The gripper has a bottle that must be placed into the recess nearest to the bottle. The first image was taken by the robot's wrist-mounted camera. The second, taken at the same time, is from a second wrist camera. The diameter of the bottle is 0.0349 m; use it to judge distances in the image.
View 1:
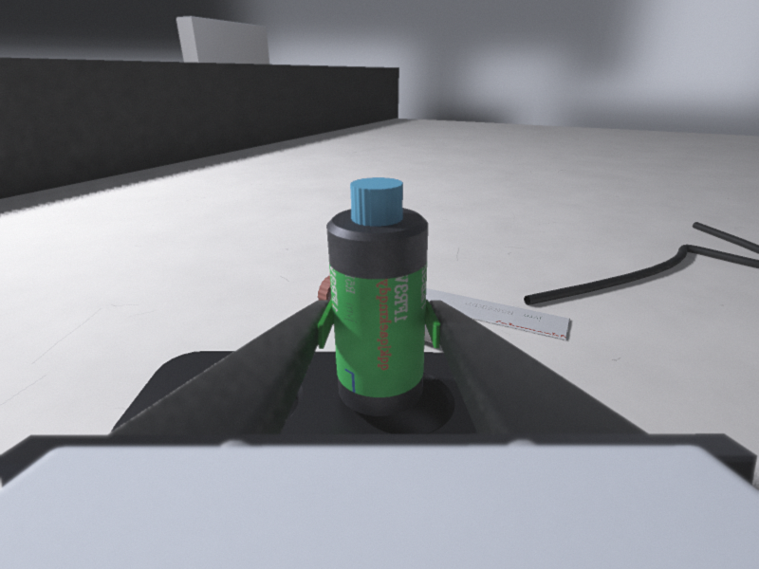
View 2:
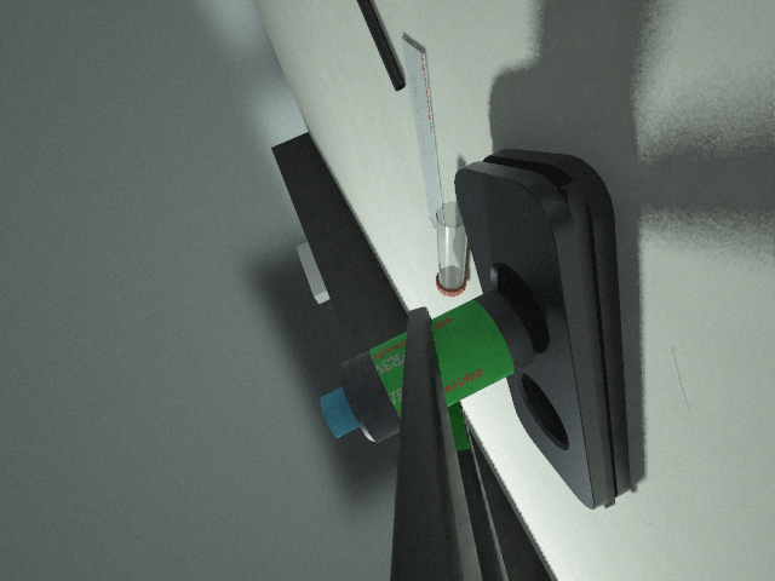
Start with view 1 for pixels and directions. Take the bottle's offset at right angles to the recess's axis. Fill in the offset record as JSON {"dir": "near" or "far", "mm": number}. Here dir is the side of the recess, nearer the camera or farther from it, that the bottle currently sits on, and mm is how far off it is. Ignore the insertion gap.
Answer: {"dir": "far", "mm": 3.2}
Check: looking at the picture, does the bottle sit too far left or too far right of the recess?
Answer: Too far left
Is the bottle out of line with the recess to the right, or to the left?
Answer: left
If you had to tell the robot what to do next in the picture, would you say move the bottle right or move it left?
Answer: I'd say move it right.
